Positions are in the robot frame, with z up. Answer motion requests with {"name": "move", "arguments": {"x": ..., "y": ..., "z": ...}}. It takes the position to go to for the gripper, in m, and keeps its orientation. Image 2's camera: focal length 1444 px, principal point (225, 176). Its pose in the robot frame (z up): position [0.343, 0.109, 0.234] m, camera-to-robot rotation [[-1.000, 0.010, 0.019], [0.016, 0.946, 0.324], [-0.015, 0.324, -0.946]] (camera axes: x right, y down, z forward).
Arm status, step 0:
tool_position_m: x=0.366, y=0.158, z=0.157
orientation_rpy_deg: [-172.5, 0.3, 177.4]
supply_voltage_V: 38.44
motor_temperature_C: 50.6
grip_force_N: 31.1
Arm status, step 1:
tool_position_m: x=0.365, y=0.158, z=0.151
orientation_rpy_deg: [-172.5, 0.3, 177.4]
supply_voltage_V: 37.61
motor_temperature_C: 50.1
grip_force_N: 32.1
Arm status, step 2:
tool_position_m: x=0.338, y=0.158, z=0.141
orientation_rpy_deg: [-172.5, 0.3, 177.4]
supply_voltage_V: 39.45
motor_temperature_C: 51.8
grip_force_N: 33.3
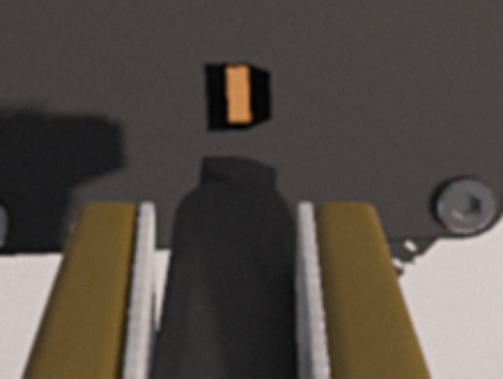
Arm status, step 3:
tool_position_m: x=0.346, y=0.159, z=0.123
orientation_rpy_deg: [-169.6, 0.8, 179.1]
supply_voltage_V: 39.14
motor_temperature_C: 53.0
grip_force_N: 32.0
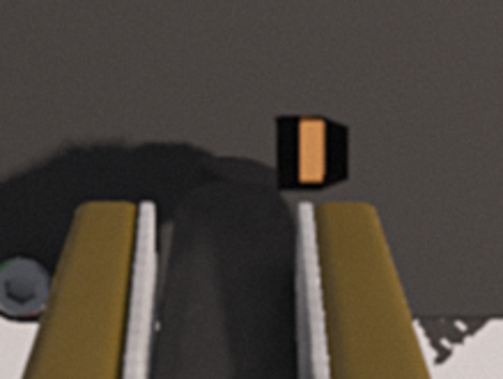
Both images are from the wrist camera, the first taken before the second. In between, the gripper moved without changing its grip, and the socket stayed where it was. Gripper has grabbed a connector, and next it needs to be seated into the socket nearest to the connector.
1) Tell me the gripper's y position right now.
0.159
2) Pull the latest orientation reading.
[-169.6, 0.8, 179.1]
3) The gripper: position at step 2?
x=0.338, y=0.158, z=0.141
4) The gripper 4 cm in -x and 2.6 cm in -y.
{"name": "move", "arguments": {"x": 0.306, "y": 0.133, "z": 0.123}}
